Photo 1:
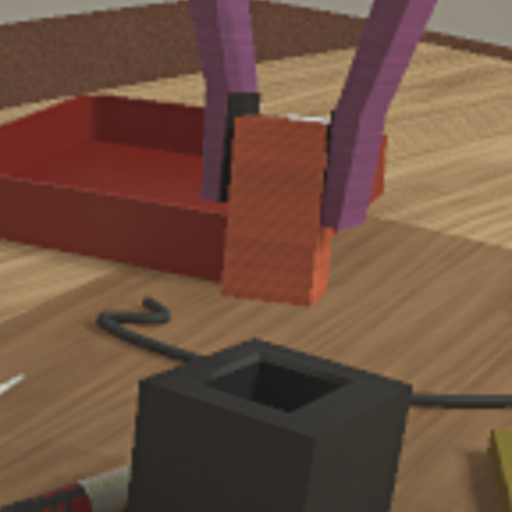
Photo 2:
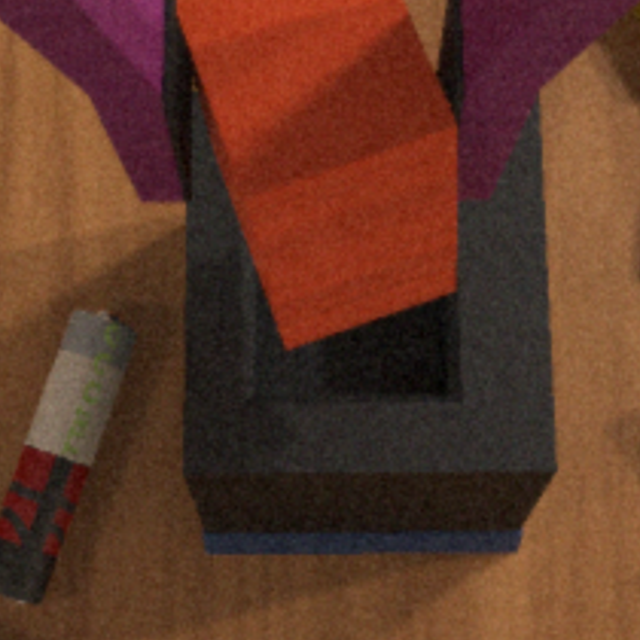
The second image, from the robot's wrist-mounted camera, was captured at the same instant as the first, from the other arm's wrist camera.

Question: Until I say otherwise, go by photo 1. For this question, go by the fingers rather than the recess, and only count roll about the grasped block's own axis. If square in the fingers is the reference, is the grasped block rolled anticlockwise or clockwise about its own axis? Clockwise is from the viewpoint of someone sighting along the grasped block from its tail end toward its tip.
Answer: Anticlockwise
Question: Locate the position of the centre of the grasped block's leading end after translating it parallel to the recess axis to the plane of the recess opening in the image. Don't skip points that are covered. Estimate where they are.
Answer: (264, 378)
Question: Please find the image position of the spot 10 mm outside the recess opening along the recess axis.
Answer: (278, 340)
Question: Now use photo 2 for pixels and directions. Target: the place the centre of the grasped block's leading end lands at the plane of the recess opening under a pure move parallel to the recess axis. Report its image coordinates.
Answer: (332, 281)
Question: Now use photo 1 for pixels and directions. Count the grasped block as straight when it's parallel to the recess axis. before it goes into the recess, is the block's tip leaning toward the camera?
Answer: yes
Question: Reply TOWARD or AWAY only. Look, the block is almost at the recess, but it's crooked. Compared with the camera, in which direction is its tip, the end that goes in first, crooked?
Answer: TOWARD
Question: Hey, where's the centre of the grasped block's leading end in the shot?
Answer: (275, 293)
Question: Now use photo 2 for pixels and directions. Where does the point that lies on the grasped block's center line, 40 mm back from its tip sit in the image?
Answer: (305, 48)
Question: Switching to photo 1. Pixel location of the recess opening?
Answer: (273, 380)
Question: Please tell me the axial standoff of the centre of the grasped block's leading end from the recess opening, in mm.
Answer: 21.2 mm
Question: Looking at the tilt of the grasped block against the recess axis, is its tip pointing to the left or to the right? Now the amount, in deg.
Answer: Right, 2 deg
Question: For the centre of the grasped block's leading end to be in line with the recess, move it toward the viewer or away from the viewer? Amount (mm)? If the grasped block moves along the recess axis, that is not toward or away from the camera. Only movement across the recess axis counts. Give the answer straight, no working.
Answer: Toward, 0.7 mm
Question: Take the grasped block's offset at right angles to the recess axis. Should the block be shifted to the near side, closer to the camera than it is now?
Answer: Yes
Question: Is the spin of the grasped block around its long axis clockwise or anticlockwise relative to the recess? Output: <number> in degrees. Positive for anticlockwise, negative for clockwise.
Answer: 19
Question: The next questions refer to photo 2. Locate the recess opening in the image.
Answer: (350, 278)
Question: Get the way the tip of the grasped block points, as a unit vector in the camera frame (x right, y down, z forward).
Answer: [0.08, 0.33, 0.94]
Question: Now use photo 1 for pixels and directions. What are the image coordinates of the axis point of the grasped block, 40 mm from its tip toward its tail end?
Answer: (290, 122)
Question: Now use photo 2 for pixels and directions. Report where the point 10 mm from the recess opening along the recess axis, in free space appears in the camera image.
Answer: (351, 251)
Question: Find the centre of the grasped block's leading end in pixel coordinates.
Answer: (333, 222)
